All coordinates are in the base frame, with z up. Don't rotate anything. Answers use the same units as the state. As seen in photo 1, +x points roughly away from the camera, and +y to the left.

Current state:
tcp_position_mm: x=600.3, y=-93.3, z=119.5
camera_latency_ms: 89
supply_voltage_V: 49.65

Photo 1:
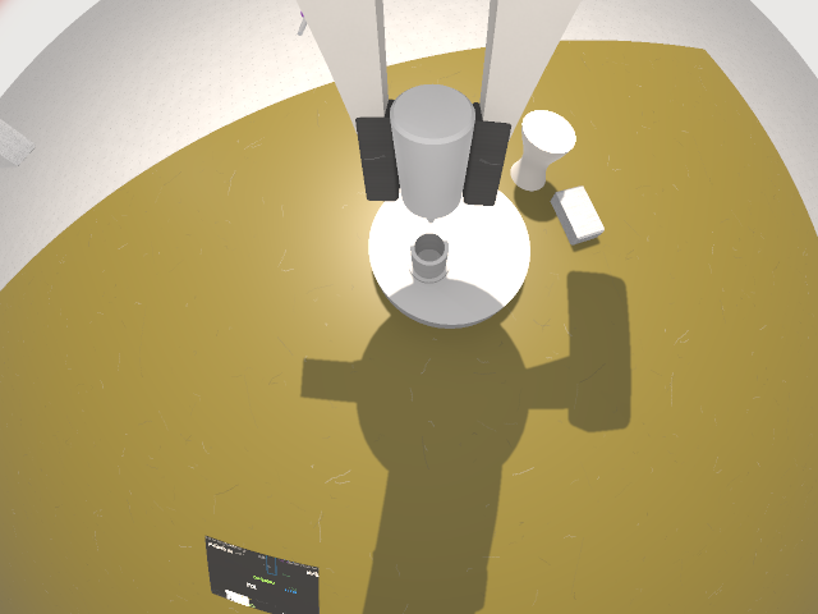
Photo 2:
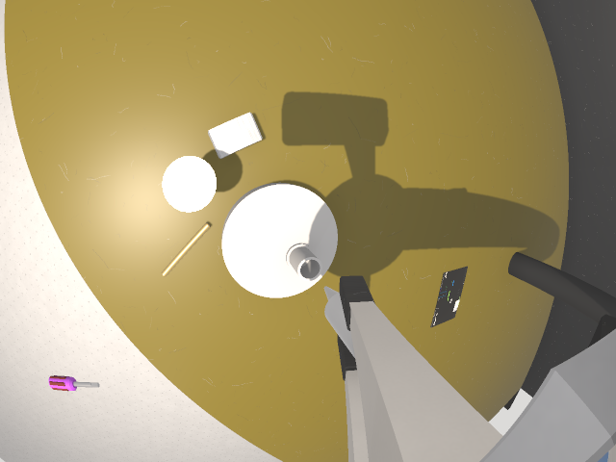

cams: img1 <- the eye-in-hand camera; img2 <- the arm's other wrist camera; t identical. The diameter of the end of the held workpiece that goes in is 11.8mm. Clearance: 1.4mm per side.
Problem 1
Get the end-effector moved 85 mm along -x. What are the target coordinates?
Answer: x=515.3, y=-93.3, z=119.5
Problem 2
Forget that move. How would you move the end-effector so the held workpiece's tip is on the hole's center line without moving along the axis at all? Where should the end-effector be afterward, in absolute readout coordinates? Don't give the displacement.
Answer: x=600.1, y=-93.1, z=119.5
